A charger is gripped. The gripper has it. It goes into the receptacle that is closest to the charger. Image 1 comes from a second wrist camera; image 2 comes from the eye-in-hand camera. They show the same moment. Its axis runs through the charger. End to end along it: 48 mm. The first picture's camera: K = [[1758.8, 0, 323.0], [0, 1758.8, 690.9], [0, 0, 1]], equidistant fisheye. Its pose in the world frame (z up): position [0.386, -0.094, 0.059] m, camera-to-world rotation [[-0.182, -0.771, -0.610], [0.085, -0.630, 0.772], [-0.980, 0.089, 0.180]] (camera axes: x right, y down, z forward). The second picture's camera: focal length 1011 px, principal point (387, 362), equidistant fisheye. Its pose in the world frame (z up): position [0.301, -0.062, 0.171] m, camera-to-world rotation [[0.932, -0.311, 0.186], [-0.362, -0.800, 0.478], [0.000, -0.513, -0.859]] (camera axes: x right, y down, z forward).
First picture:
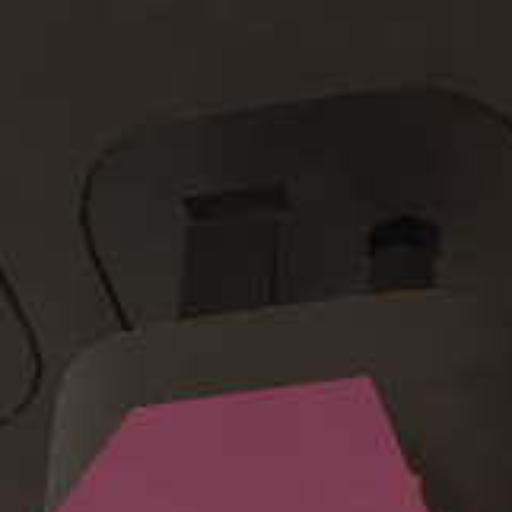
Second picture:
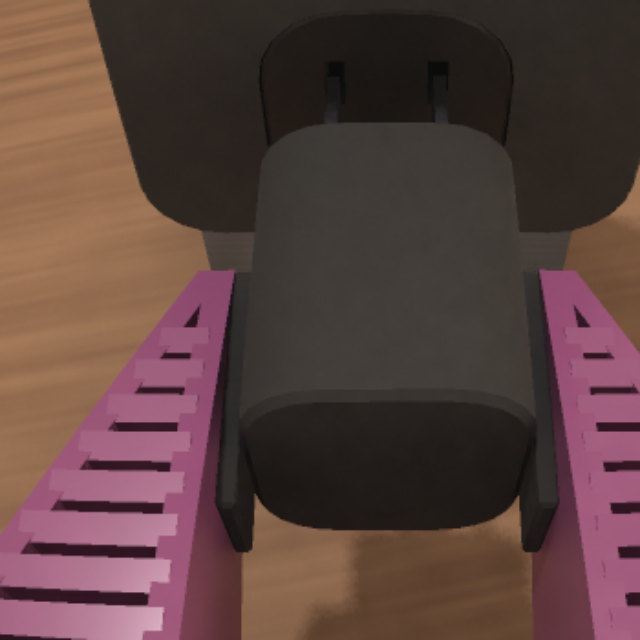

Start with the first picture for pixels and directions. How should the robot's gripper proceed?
It's lined up and straight, so guide it straight in.
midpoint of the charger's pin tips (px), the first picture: (321, 274)
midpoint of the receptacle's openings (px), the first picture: (325, 254)
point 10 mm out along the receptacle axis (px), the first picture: (323, 357)
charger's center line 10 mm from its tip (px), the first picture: (320, 379)
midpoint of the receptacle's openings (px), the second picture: (386, 112)
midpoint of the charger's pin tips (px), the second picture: (386, 121)
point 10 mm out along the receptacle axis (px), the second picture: (386, 170)
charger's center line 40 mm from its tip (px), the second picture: (387, 402)
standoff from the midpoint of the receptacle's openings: 2.0 mm
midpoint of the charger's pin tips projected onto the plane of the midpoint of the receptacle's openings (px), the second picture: (386, 110)
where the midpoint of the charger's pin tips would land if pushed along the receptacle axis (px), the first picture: (321, 255)
